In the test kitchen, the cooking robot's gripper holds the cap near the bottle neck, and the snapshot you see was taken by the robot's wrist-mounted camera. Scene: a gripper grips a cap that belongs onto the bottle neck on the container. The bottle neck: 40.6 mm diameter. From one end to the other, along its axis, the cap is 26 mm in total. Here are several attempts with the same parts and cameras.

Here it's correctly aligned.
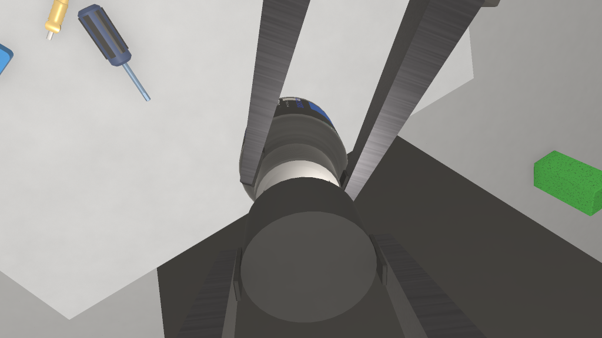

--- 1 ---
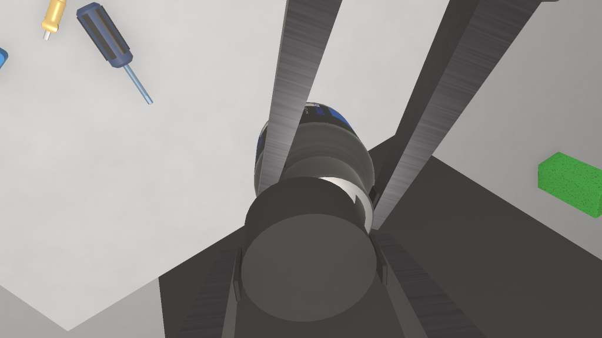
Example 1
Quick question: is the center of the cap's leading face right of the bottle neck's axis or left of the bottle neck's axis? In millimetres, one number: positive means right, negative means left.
-9.4

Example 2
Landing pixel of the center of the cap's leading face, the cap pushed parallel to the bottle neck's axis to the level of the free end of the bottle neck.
[301, 224]

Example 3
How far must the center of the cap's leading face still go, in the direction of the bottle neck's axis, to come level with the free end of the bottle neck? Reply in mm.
2.5 mm

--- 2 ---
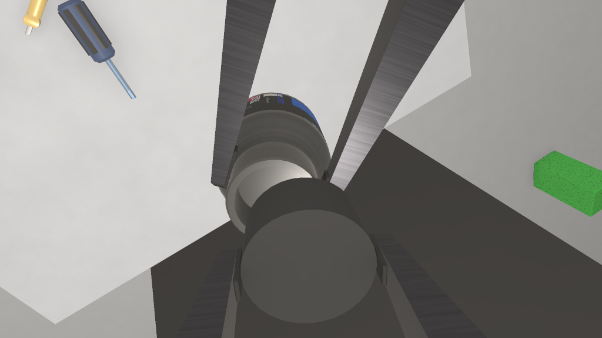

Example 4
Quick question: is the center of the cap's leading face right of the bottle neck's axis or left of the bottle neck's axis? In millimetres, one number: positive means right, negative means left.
+10.8

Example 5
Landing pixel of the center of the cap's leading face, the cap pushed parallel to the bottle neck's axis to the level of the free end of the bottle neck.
[300, 213]

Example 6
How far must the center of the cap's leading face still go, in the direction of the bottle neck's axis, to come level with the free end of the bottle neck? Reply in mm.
12.4 mm

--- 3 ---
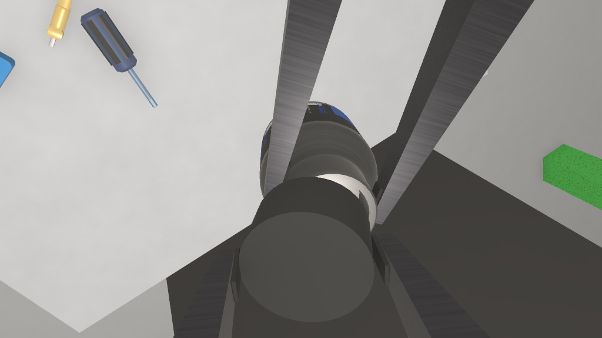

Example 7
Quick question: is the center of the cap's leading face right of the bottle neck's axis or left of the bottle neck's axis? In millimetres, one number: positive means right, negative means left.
-8.1

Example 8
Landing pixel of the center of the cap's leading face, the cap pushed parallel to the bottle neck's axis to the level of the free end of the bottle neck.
[310, 219]

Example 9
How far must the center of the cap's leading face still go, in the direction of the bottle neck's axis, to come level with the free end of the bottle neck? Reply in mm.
6.9 mm

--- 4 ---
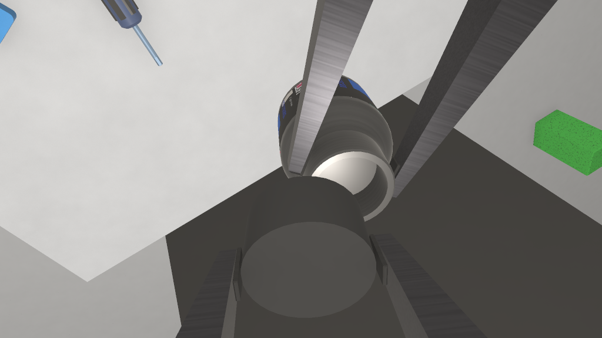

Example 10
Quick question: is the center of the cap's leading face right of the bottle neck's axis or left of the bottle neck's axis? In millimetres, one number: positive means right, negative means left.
-21.8

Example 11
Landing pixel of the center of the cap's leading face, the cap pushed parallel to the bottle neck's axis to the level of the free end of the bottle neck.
[300, 195]

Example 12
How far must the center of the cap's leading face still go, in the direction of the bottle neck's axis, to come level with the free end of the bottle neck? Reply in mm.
20.0 mm

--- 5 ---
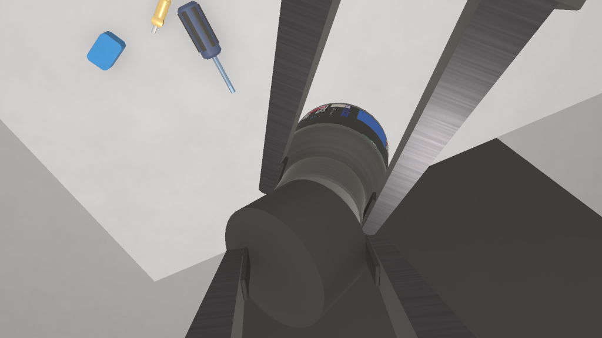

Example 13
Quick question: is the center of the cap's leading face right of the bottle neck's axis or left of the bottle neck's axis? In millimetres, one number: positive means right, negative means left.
+3.1

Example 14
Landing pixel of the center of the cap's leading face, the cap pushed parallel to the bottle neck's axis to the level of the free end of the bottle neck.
[321, 216]

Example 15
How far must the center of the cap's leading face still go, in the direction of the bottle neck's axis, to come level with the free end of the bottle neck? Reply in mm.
12.7 mm

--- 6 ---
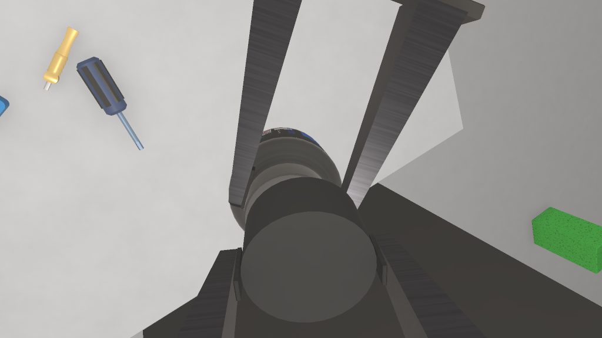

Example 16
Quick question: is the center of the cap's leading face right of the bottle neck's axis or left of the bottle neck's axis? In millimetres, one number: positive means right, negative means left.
+4.0

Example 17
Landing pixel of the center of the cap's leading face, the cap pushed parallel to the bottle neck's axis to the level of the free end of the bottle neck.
[300, 217]

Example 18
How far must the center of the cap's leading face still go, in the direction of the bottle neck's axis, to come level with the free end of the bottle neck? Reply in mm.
12.2 mm

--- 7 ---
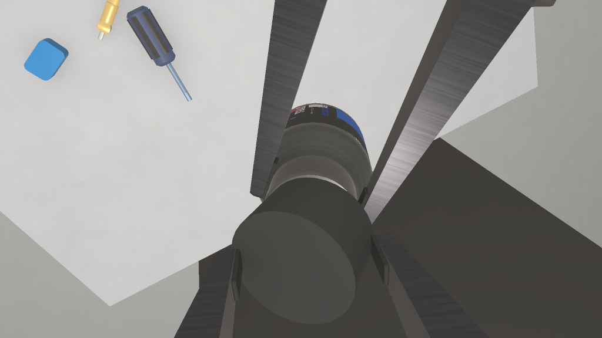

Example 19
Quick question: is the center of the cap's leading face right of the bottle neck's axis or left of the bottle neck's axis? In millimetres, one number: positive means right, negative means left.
+3.1

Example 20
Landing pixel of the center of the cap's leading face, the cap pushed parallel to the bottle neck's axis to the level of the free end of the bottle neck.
[317, 216]

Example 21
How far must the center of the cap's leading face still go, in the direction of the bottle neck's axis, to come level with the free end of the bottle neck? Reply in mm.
9.8 mm
